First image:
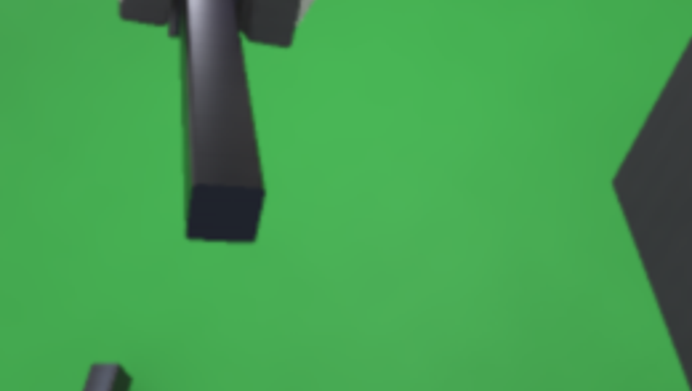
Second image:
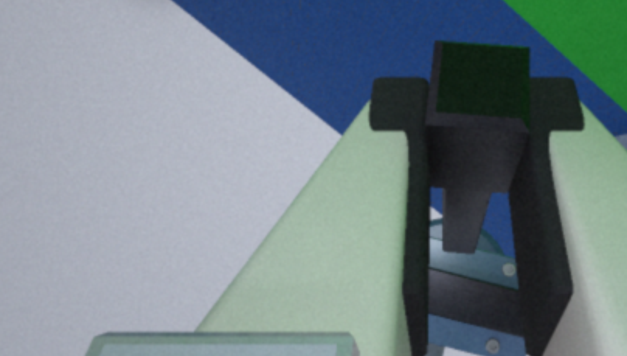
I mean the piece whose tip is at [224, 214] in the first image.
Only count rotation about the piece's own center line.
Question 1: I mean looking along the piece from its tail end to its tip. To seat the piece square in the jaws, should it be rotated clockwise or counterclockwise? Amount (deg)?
Counterclockwise, 5°

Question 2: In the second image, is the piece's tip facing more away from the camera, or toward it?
Away

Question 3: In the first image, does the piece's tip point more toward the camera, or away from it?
Toward
